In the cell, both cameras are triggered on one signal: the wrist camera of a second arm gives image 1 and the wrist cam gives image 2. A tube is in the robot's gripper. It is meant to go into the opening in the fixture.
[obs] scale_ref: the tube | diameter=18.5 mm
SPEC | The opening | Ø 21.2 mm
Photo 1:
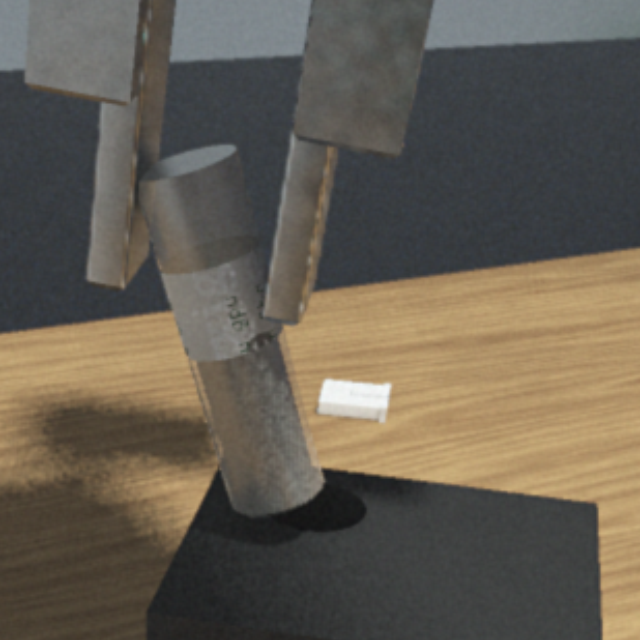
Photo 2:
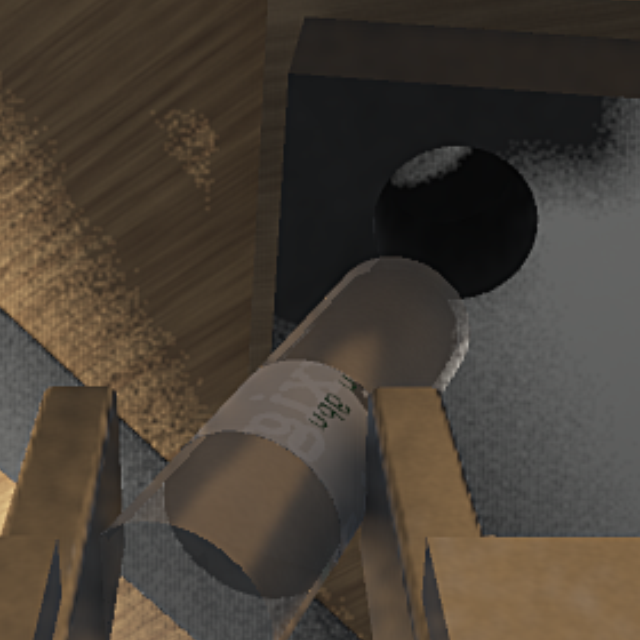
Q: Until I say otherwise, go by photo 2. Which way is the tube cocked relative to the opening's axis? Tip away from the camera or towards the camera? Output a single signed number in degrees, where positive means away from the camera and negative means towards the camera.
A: 3
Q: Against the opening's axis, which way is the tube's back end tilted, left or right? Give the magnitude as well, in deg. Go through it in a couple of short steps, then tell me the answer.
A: Tip at [401, 321]
50 mm back along its center line: [244, 524]
If it were straight, that would be at [406, 550]
The difference has a component of 161.5 px left
At about 10.58 px/mm, that's 161.5 / 10.58 = 15.3 mm
Its back end leans asin(15.3 / 50) = 18° that way, so its tip points right
Final answer: left, 18°
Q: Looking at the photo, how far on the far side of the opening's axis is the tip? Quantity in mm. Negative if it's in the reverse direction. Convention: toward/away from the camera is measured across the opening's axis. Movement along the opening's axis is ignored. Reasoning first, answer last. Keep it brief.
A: Photo 2: tip at [401, 321], opening at [454, 225]
Photo 1: tip at [278, 496], opening at [314, 506]
Let g be the gap along the axis, d the offset away from photo 2's camera, and s the offset to the right in photo 2
s ≈ -7.8 mm
In photo 2 it looks 11.2 mm out along the axis: 0.36 g + 0.93 d + 0.06 s = 11.2
In photo 1 it looks 1.5 mm out along the axis: 0.88 g - 0.47 d + 0.03 s = 1.5
Solving: g = 7.2 mm, d = 9.8 mm
Final answer: 9.8
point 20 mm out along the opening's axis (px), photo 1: [322, 416]
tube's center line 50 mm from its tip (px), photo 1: [207, 246]
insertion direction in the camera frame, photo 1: [-0.05, 0.83, 0.55]
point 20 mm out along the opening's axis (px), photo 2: [463, 286]
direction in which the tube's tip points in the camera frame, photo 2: [0.40, -0.40, 0.82]
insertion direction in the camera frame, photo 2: [0.09, -0.44, 0.89]
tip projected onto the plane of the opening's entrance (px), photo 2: [400, 298]
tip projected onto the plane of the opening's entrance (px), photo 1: [276, 528]
